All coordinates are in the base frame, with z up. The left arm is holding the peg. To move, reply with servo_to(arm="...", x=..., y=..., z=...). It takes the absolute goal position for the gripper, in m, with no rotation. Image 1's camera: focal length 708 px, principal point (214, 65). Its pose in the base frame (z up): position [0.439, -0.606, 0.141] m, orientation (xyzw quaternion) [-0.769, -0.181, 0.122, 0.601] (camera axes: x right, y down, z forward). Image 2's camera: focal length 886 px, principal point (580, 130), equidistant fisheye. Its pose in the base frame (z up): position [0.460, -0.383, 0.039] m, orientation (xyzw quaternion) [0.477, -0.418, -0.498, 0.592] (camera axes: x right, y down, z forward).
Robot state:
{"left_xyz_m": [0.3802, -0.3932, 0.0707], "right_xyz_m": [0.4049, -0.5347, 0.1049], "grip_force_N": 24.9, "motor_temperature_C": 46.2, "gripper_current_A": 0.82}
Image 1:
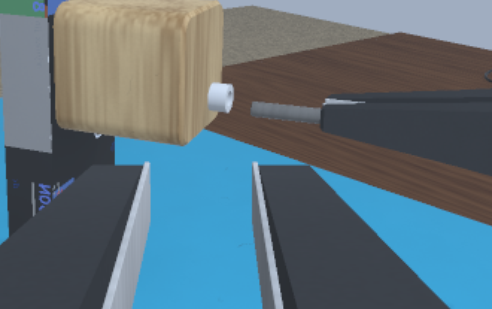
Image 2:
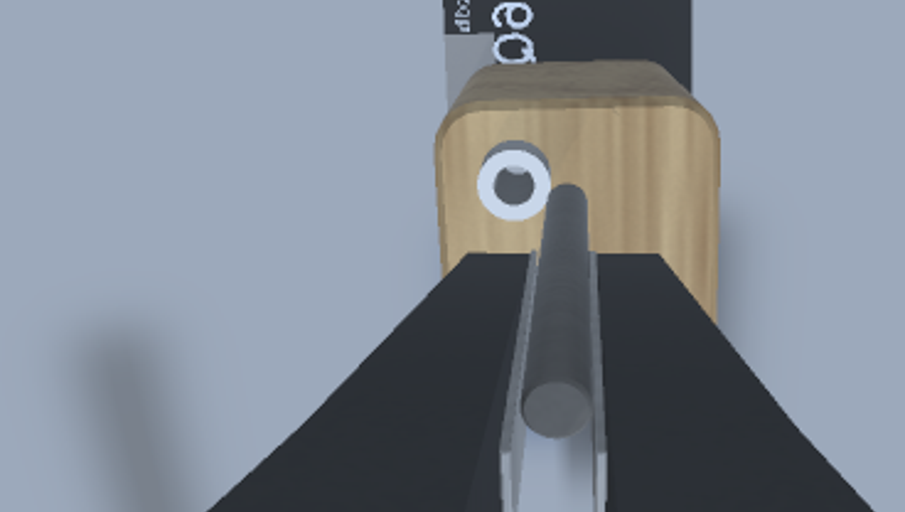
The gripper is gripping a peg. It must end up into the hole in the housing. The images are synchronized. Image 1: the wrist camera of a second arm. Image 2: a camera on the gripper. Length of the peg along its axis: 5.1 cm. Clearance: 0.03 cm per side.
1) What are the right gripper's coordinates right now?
[0.4049, -0.5347, 0.1049]

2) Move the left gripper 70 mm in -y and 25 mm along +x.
servo_to(arm="left", x=0.4052, y=-0.4632, z=0.0707)
